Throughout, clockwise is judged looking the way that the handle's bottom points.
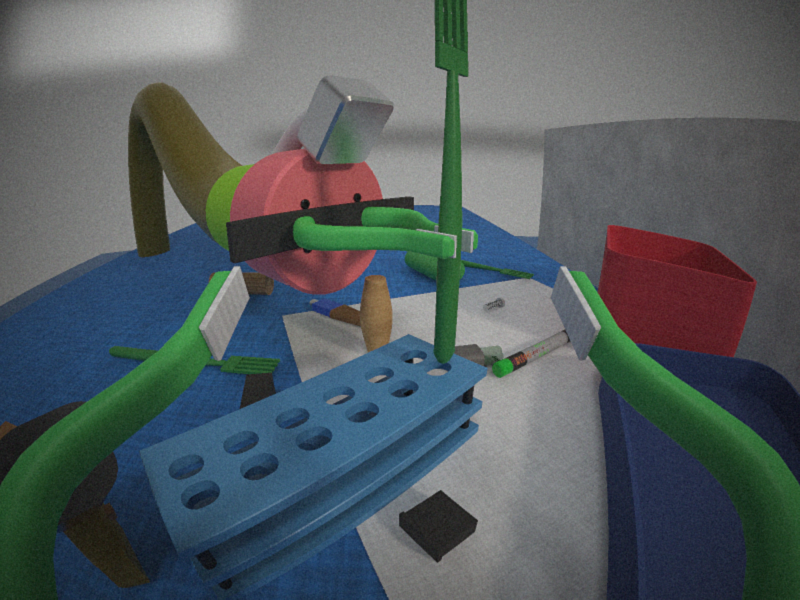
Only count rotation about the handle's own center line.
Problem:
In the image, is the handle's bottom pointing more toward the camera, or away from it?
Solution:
away
